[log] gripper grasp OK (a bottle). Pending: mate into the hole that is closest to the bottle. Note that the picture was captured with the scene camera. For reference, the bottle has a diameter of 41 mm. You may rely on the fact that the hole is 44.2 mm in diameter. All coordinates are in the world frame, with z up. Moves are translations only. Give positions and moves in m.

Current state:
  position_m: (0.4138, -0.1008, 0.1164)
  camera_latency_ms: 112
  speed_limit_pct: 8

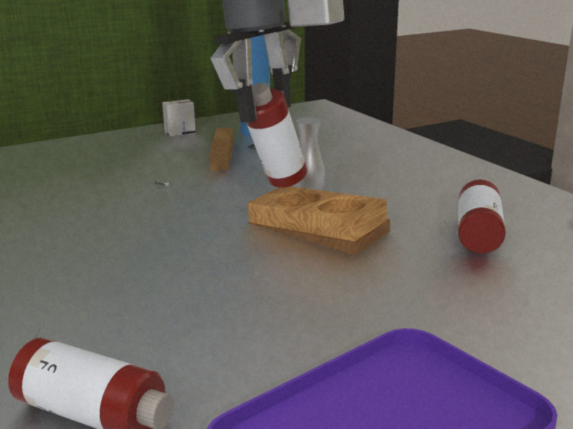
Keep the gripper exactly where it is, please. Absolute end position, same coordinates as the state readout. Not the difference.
(0.4138, -0.1008, 0.1164)
